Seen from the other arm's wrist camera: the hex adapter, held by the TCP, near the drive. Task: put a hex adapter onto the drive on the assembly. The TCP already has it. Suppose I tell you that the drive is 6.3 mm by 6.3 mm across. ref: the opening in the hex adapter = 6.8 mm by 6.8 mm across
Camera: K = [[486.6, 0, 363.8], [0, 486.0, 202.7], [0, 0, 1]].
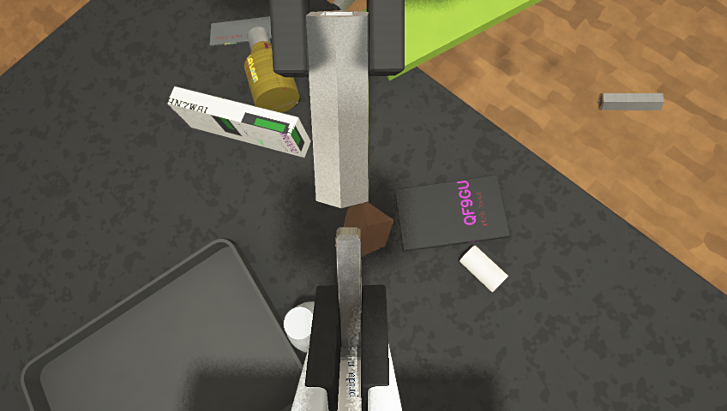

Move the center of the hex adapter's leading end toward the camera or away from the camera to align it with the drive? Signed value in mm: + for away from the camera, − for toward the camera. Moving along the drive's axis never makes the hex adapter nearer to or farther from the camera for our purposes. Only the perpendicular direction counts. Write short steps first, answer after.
Leading end at (343, 195), drive at (348, 231)
Gap along the axis ≈ 11.4 mm
Pushed straight on, it lands at (344, 236)
Its miss has a component of 5.1 px toward the camera
Scale that way ≈ 1.83 px/mm
Offset = 5.1 / 1.83 = 2.8 mm
=> 2.8
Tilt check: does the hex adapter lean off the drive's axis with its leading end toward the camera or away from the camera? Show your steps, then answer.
If it were straight, the hex adapter would be seen about 66° from end-on
It's seen about 64° from end-on
Its rear end leans 66 - 64 = 2° toward the camera, so its leading end points away from the camera
=> away
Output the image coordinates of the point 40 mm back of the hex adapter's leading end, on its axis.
(338, 24)
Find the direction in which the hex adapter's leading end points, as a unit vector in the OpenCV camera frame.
[0.01, 0.89, 0.45]
